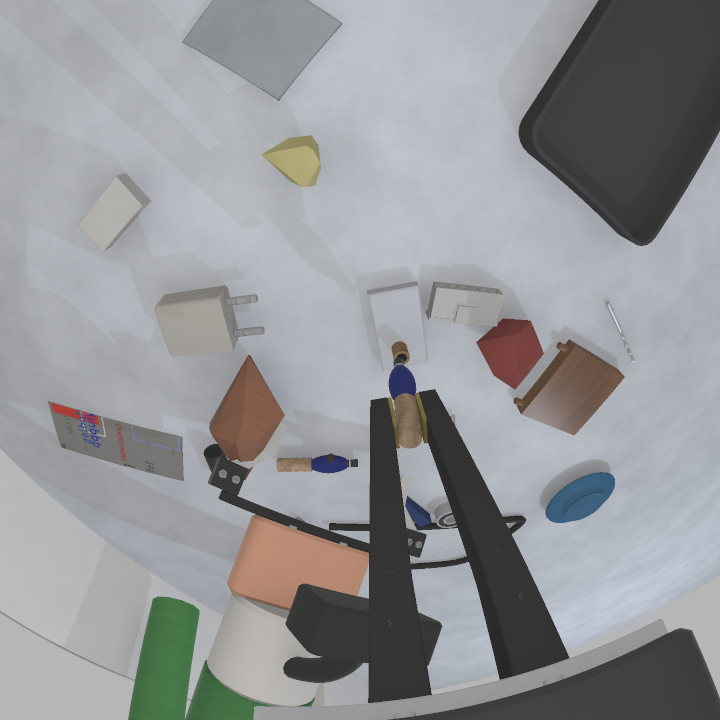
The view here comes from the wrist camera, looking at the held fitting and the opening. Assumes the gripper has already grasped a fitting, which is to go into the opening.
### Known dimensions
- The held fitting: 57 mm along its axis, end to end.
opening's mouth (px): (401, 358)
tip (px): (398, 361)
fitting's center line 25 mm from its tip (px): (403, 392)
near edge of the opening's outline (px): (400, 353)
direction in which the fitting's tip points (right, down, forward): [0.00, -0.55, 0.83]
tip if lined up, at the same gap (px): (403, 366)
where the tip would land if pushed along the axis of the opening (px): (396, 353)
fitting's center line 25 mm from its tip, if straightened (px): (405, 391)

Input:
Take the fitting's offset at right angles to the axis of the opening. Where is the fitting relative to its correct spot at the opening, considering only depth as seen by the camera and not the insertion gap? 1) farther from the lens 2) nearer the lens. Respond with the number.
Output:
2

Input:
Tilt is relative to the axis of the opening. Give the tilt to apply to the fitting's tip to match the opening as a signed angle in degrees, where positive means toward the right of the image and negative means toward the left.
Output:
-2°

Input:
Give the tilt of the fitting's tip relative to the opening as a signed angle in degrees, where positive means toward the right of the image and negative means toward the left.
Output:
+2°
